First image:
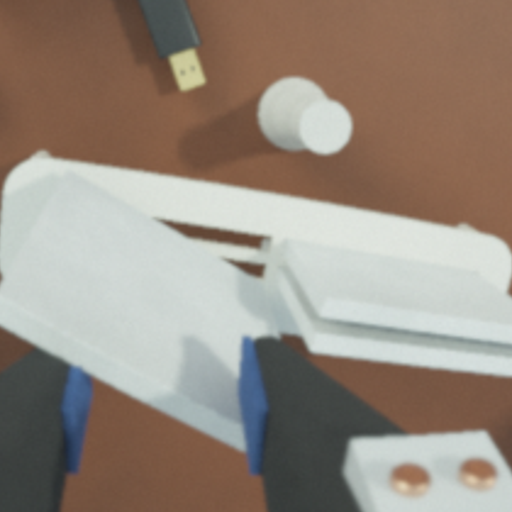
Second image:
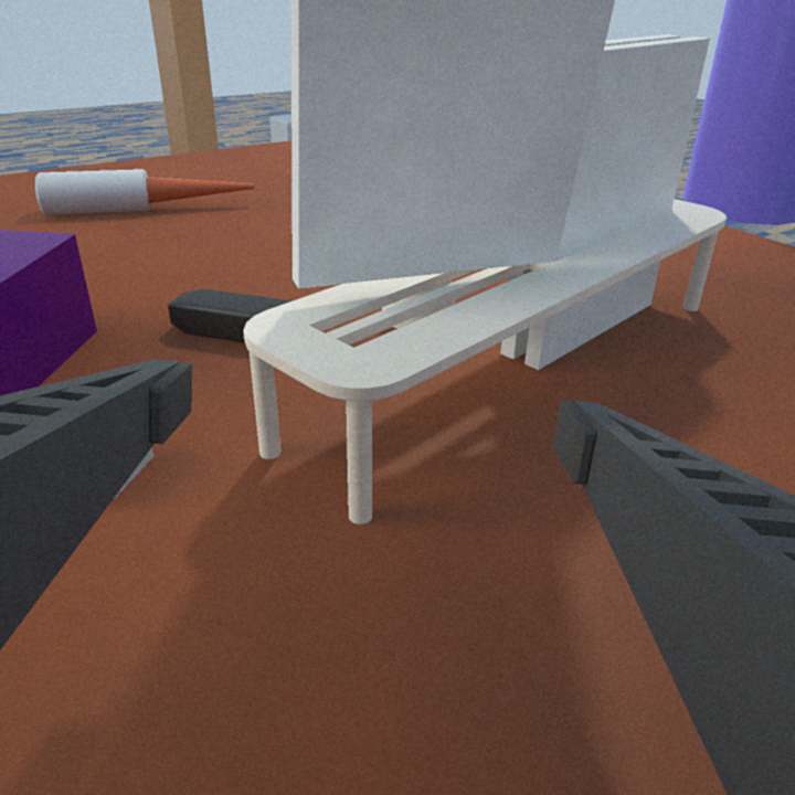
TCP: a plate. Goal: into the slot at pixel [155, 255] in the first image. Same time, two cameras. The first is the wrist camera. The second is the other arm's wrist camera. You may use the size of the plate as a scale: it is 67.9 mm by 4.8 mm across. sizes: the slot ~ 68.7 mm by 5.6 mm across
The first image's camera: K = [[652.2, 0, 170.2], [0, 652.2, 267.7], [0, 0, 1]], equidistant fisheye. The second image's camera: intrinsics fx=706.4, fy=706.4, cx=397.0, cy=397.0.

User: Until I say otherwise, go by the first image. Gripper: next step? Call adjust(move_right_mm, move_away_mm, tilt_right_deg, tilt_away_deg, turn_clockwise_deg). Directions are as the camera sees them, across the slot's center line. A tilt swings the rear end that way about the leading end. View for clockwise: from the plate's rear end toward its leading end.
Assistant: adjust(-2.6, 7.9, 1, -5, -23)

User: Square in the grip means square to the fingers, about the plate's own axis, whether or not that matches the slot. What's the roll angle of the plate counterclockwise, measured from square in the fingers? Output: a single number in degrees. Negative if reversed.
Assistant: -32
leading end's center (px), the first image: (164, 234)
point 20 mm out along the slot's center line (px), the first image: (155, 277)
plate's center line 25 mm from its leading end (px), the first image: (163, 267)
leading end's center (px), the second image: (432, 270)
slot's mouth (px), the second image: (453, 297)
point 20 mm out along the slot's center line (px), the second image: (458, 214)
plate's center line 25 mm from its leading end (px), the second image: (444, 166)
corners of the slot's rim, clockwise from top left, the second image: (335, 338), (529, 259), (546, 265), (353, 347)
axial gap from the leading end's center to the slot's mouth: 4.2 mm
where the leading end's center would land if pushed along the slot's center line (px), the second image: (431, 286)
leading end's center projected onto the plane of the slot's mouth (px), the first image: (164, 230)
